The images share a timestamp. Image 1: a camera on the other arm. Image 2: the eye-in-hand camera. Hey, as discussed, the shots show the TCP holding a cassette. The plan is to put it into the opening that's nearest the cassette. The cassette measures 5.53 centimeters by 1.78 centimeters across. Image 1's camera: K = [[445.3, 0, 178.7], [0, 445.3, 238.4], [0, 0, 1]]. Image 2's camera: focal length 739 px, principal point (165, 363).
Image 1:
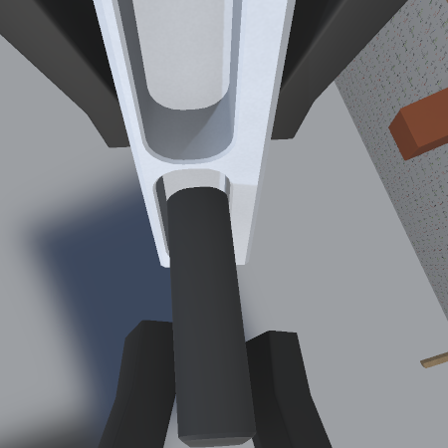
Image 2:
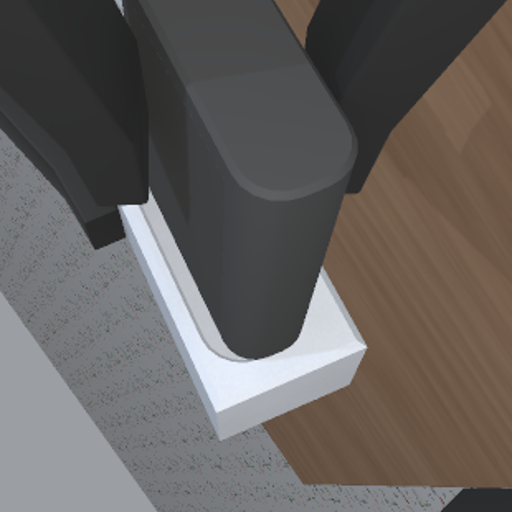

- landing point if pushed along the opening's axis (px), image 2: (221, 251)
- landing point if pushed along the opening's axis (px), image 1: (199, 228)
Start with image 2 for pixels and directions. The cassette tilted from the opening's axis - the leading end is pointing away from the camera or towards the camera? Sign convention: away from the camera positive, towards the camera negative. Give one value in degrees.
-1
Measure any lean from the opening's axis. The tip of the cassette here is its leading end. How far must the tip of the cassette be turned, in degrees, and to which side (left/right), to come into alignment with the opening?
2 degrees, right
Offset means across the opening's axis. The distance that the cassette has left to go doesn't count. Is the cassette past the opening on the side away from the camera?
No
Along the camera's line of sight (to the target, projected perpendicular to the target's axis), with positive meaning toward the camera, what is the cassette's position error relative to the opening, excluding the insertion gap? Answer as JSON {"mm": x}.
{"mm": 3}
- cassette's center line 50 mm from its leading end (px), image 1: (212, 388)
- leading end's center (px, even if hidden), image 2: (221, 248)
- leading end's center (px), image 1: (199, 231)
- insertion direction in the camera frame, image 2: [0.10, 0.31, 0.94]
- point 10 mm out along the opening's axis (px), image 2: (208, 218)
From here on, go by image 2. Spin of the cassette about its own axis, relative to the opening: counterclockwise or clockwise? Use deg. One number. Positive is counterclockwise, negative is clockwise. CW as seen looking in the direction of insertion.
0
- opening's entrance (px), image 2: (210, 240)
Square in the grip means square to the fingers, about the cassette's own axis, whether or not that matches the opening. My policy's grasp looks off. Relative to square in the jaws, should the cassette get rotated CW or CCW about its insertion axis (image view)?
CW
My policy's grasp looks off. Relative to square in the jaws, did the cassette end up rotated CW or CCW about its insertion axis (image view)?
CCW
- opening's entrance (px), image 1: (195, 223)
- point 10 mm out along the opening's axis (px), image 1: (196, 251)
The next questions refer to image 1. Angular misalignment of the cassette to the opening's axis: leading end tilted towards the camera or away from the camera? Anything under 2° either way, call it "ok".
ok
